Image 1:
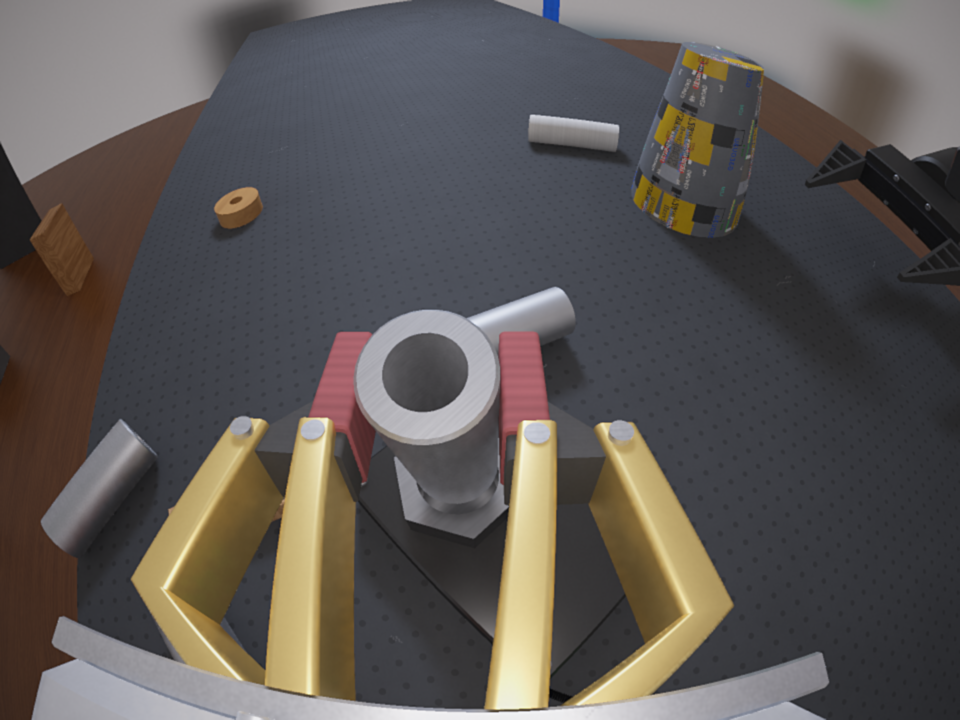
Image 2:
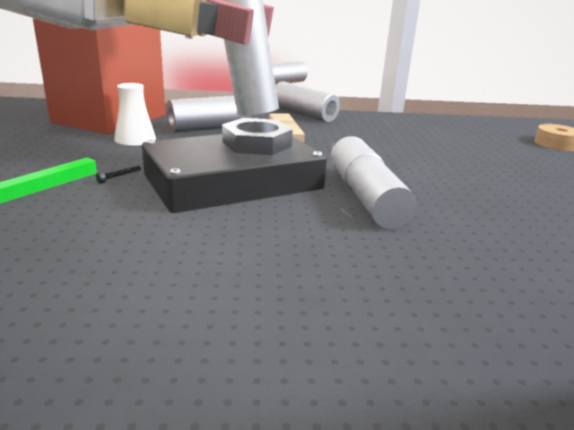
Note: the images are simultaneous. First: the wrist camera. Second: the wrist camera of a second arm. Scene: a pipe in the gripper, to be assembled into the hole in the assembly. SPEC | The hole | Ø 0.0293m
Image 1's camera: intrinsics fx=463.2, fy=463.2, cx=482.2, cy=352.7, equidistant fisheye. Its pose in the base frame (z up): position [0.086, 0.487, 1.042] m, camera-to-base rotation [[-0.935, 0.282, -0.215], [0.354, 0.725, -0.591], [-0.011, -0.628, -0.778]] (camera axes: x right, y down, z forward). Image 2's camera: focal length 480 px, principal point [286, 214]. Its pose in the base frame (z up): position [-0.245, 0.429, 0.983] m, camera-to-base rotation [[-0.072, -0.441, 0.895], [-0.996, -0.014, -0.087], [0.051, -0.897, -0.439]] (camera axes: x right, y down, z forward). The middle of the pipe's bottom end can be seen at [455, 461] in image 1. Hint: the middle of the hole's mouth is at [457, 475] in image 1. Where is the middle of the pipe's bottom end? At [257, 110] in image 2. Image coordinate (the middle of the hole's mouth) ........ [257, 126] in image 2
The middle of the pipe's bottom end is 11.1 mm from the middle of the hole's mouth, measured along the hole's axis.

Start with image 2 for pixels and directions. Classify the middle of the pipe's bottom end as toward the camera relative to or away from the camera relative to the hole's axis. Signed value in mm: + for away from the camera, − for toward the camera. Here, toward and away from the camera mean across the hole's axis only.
0.1
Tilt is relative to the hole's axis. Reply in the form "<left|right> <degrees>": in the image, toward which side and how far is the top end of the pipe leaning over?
left 11
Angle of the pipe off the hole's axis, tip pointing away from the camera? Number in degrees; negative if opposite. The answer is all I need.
-5
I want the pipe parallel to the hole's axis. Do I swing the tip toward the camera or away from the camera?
Away
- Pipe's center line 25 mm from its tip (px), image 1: [447, 440]
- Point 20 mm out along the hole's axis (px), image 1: [453, 449]
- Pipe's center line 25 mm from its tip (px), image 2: [251, 72]
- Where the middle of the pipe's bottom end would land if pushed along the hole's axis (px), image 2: [257, 126]
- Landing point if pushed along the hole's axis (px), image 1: [457, 475]
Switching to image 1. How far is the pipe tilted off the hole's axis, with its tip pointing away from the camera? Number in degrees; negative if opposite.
12
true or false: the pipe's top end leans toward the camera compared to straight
true
